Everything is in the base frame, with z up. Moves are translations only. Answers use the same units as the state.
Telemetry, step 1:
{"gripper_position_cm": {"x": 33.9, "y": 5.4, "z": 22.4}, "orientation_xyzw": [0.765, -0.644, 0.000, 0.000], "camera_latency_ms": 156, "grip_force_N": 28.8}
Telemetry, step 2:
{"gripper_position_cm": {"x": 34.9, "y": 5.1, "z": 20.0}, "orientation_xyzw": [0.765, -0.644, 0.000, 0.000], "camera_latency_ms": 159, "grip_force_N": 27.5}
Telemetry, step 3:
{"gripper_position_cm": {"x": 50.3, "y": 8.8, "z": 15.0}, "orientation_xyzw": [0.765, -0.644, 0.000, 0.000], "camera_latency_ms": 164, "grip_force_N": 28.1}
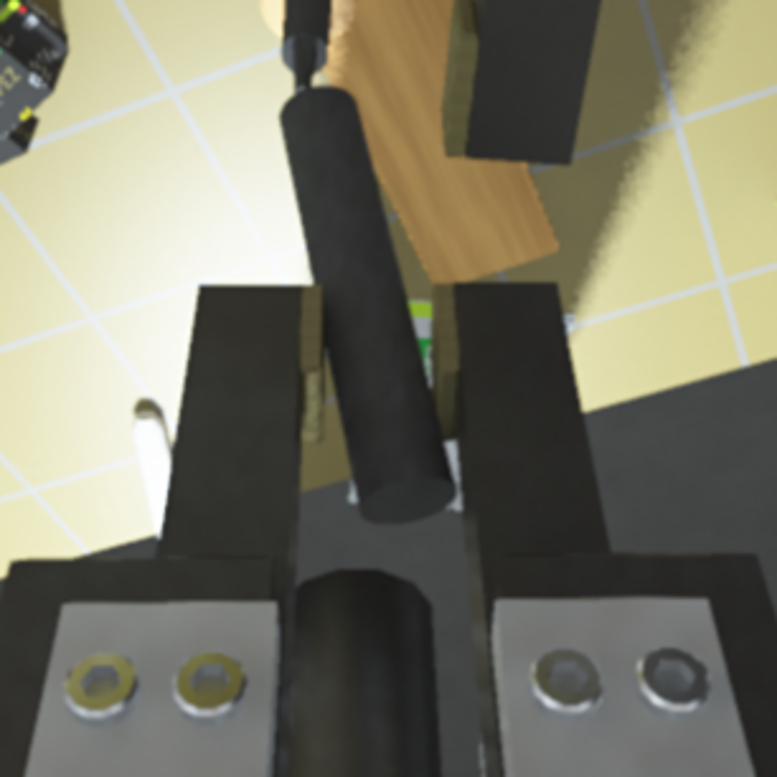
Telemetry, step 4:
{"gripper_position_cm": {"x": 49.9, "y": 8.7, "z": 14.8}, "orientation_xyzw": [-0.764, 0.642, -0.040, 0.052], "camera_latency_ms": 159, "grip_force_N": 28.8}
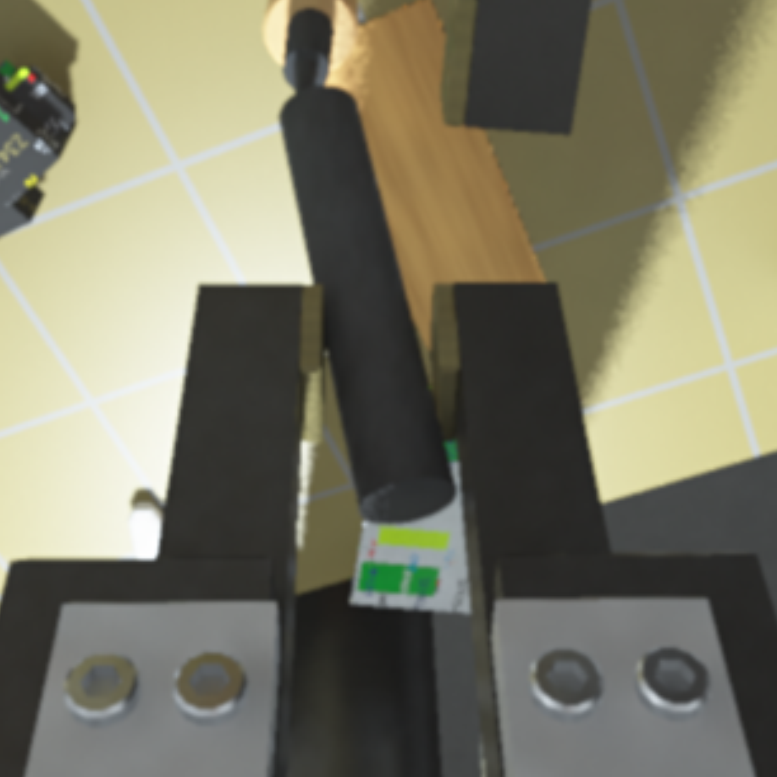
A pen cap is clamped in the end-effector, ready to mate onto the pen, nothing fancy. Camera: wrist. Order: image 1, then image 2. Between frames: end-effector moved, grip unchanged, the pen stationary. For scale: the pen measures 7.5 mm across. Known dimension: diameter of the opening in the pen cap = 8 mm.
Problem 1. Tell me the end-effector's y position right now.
8.7 cm
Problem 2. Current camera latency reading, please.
159 ms
